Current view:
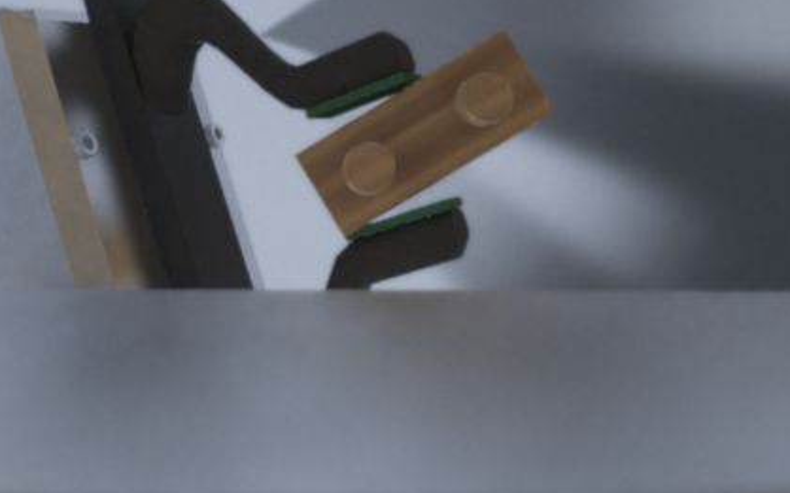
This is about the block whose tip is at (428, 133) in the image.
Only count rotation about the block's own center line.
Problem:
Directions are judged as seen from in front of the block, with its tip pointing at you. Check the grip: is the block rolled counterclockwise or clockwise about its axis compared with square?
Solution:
counterclockwise

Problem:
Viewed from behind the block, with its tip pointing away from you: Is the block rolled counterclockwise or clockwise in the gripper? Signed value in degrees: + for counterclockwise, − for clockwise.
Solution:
-13

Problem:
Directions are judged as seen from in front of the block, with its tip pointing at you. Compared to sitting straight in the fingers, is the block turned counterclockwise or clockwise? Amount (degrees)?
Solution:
13° counterclockwise

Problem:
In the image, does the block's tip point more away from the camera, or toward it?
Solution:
toward

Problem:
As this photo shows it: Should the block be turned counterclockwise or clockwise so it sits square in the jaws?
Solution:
clockwise
